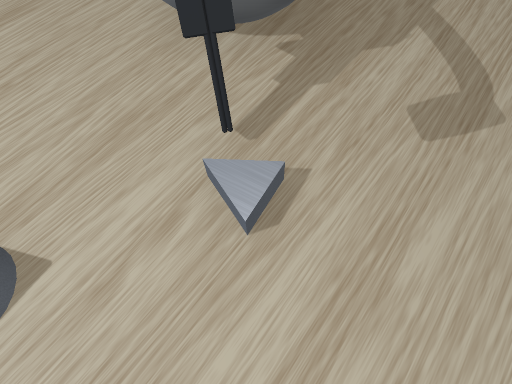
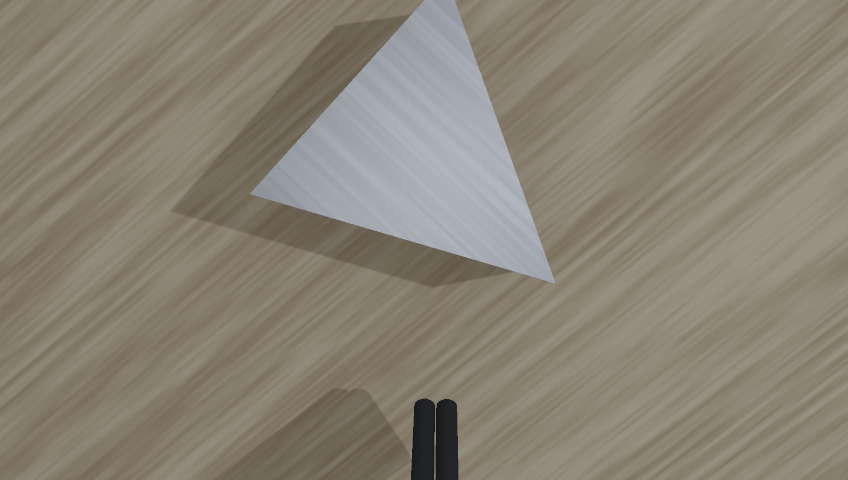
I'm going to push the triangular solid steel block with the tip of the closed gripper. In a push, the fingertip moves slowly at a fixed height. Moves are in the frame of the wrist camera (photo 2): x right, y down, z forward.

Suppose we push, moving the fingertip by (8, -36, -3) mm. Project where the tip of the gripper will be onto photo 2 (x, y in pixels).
(483, 223)

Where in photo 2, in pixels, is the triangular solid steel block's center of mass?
(418, 155)

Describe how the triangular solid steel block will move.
It slides, and turns counterclockwise by about 25° (seen from above).
